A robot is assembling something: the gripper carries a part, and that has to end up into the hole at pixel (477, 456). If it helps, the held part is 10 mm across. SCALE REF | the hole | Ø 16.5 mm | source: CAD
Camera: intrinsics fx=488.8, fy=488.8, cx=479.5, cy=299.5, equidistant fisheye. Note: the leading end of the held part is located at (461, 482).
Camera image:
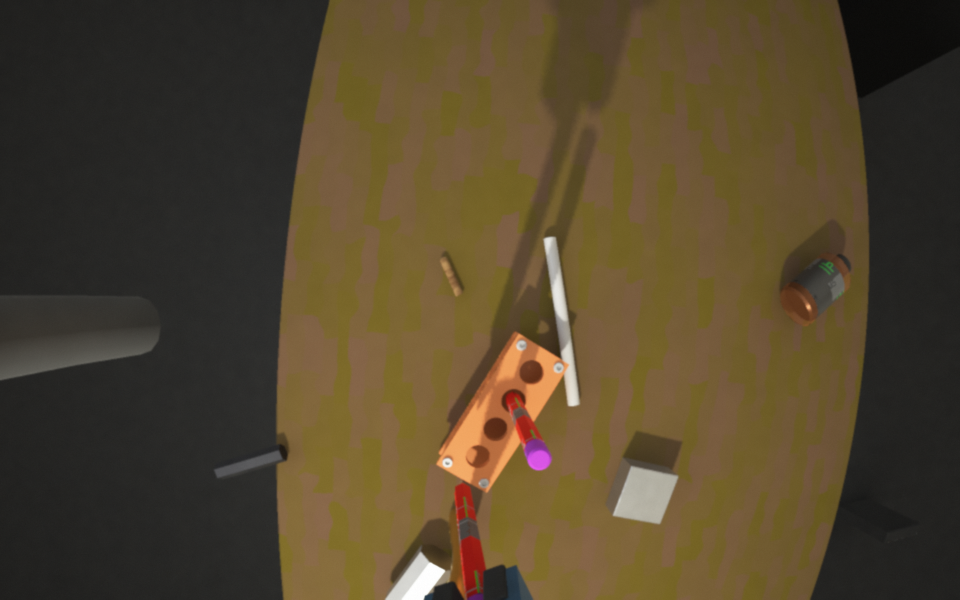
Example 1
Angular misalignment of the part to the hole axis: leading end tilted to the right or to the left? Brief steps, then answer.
Leading end at (461, 482)
50 mm back along its center line: (465, 513)
If it were straight, that would be at (459, 516)
The difference has a component of 6.2 px to the right
At about 1.99 px/mm, that's 6.2 / 1.99 = 3.1 mm
Its tail end leans asin(3.1 / 50) = 4° that way, so its leading end points to the left
Final answer: Left
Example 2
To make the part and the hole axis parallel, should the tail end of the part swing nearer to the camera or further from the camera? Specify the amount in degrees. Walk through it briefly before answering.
Leading end at (461, 482)
50 mm back along its center line: (465, 513)
If it were straight, that would be at (459, 516)
The difference has a component of 2.5 px nearer to the camera
At about 1.75 px/mm, that's 2.5 / 1.75 = 1.4 mm
Its tail end leans asin(1.4 / 50) = 2° that way, so its leading end points further from the camera
Final answer: Further, 2°
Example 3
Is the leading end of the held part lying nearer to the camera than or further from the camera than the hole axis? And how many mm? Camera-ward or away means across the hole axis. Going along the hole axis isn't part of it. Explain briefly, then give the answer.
Leading end at (461, 482), hole at (477, 456)
Gap along the axis ≈ 37.8 mm
Pushed straight in, it lands at (462, 462)
Its miss has a component of 5.8 px further from the camera
Scale that way ≈ 1.39 px/mm
Offset = 5.8 / 1.39 = 4.2 mm
Final answer: Further, 4.2 mm
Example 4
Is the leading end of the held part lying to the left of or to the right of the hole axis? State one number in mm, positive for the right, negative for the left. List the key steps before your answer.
Leading end at (461, 482), hole at (477, 456)
Gap along the axis ≈ 37.8 mm
Pushed straight in, it lands at (462, 462)
Its miss has a component of 15.9 px to the left
Scale that way ≈ 1.49 px/mm
Offset = 15.9 / 1.49 = 10.7 mm
Final answer: -10.7
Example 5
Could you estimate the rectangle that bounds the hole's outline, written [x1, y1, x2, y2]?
[465, 445, 490, 467]
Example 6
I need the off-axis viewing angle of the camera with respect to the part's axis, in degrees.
19°
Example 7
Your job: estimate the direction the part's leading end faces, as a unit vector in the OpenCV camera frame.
[-0.08, 0.04, 1.00]
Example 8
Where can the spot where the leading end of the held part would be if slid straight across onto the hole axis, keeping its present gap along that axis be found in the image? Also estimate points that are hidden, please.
(478, 475)
